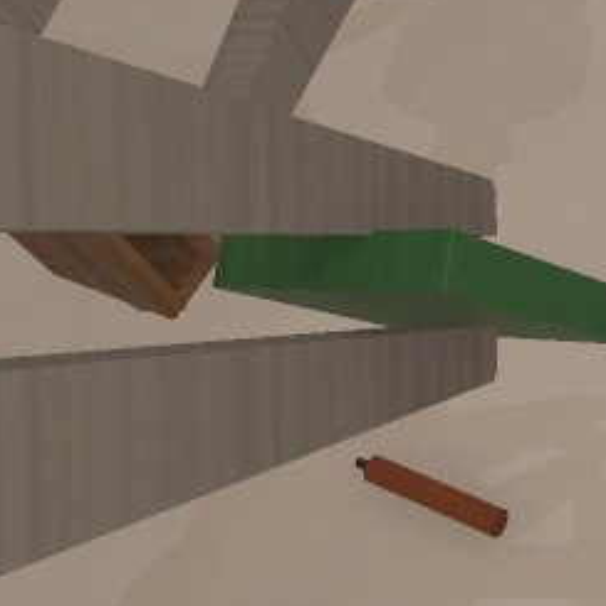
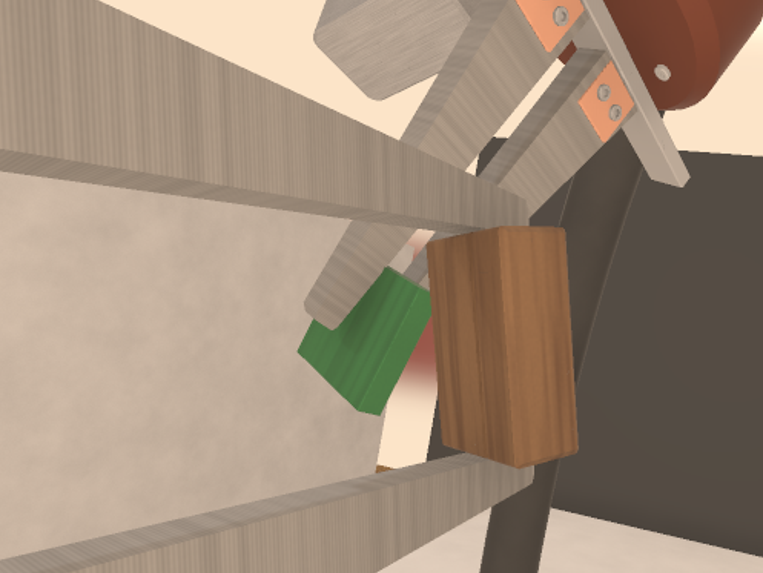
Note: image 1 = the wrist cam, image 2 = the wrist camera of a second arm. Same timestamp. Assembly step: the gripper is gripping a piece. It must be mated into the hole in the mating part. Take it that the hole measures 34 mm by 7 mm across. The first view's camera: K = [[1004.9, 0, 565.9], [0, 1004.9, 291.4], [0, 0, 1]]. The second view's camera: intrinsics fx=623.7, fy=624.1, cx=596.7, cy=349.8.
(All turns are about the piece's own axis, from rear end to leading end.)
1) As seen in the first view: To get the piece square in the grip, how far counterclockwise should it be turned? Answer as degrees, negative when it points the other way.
+13

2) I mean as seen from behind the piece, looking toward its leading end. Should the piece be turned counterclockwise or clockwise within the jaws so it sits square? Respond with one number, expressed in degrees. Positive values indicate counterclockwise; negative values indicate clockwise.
+13

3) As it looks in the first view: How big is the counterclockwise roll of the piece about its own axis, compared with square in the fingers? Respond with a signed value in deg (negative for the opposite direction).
-13
